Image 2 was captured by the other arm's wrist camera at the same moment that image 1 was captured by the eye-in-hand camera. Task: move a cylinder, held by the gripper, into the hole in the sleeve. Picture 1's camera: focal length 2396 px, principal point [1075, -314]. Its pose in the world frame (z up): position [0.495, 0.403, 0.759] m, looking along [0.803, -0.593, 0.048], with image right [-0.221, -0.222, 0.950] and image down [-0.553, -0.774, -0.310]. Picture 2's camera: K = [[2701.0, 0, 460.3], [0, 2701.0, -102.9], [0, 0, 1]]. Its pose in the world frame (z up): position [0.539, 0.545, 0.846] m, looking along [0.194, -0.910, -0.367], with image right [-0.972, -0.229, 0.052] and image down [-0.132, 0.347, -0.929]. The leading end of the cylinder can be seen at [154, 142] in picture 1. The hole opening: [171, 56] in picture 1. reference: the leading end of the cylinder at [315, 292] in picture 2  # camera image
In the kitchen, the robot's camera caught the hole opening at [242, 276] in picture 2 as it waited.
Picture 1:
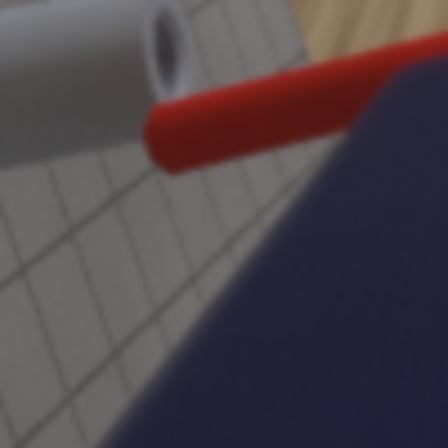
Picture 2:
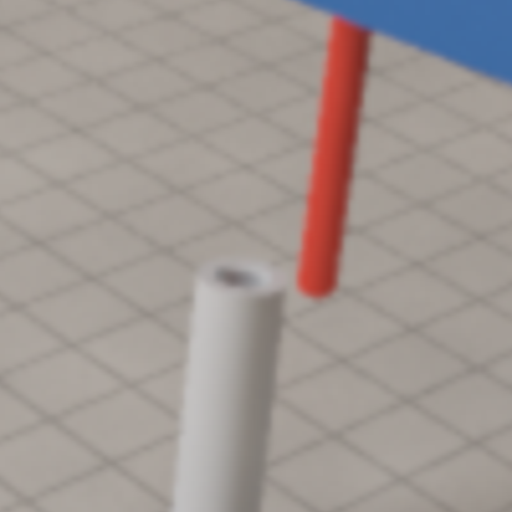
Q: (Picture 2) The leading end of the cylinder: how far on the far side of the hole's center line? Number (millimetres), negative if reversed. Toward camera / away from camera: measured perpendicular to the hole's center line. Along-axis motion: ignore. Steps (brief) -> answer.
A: Picture 2: tip at [315, 292], hole at [242, 276]
Picture 1: tip at [154, 142], hole at [171, 56]
Let g be the gap along the axis, d the offset away from picture 2's camera, and s the offset to the right in picture 2
s ≈ 7.5 mm
In picture 2 it looks -0.9 mm out along the axis: 0.92 g + 0.4 d - 0.01 s = -0.9
In picture 1 it looks 4.5 mm across the axis (down is positive): 0.59 d + 0.81 s = 4.5
Solving: g = 0.3 mm, d = -2.7 mm
Answer: -2.7
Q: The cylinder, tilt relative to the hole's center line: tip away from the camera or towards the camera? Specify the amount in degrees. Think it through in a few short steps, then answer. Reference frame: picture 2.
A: If it were straight, the cylinder would be seen about 66° from end-on
It's seen about 60° from end-on
Its back end leans 66 - 60 = 6° towards the camera, so its tip points away from the camera
Answer: away, 6°
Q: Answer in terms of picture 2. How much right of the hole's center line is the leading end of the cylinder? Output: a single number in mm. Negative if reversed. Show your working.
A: Tip at [315, 292], hole at [242, 276]
Gap along the axis ≈ 0.3 mm
Pushed straight in, it lands at [315, 294]
Its miss has a component of 74.5 px right
Scale that way ≈ 9.89 px/mm
Offset = 74.5 / 9.89 = 7.5 mm
Answer: 7.5
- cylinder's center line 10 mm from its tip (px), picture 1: [326, 99]
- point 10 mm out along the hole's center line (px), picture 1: [341, 22]
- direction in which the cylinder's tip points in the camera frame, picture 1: [-0.97, 0.25, 0.01]
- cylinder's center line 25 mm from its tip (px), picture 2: [346, 69]
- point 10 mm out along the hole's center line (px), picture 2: [252, 184]
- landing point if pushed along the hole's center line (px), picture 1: [148, 143]
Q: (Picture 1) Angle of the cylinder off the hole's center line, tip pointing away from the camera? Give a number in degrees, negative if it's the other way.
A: 5
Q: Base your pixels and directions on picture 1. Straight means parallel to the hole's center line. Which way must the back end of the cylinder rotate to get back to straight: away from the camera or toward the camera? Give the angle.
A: Away from the camera, 5°
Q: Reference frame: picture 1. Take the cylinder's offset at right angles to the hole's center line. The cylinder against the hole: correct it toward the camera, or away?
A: away
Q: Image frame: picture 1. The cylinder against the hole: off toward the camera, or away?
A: toward the camera
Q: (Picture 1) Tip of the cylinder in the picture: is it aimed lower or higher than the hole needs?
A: lower
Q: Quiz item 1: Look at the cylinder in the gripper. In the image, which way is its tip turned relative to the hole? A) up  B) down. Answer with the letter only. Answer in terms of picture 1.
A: B
